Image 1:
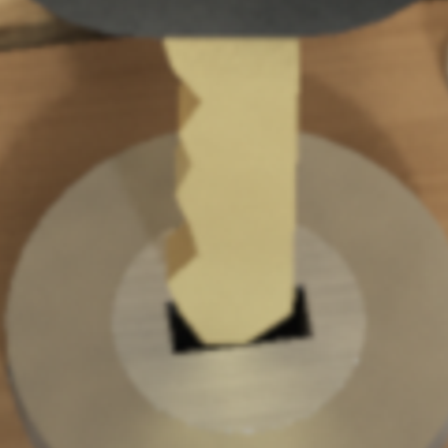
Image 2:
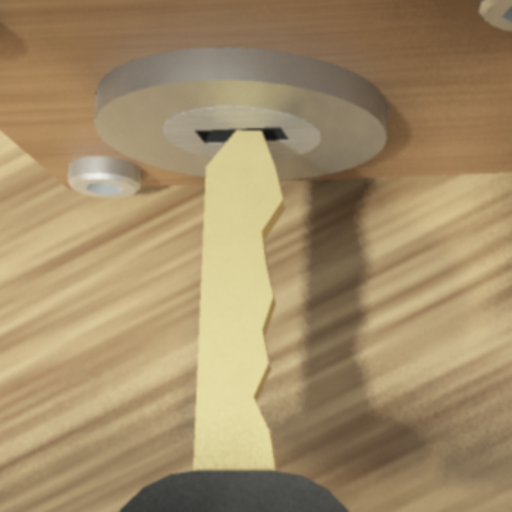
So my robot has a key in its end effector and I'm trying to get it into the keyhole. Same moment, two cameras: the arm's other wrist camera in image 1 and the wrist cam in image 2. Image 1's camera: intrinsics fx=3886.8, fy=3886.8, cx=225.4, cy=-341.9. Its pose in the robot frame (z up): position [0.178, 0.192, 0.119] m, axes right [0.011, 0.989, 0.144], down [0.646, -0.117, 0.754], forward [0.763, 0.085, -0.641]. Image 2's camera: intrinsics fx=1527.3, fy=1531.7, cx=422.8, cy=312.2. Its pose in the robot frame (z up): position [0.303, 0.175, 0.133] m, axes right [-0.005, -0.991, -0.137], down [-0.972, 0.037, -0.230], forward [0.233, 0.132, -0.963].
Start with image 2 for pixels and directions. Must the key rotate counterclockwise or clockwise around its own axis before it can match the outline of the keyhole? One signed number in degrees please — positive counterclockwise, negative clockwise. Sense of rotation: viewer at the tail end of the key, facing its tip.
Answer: +8
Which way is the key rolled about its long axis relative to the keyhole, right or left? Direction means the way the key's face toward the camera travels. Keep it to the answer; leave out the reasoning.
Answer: right
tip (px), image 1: (225, 320)
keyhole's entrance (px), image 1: (238, 320)
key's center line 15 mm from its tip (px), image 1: (225, 151)
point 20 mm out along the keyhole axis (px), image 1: (240, 90)
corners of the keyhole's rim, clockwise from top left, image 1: (164, 302), (303, 284), (313, 338), (172, 356)
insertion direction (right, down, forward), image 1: [0.00, 0.65, 0.76]
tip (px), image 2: (250, 136)
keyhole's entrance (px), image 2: (242, 134)
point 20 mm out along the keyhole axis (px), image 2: (233, 384)
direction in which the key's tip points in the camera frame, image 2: [0.01, -0.97, 0.23]
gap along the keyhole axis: 0.1 mm
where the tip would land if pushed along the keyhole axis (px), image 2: (250, 134)
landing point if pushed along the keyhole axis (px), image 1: (225, 322)
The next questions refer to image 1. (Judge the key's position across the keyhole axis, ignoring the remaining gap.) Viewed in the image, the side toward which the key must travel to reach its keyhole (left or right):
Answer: Right
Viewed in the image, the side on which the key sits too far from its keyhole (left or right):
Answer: Left
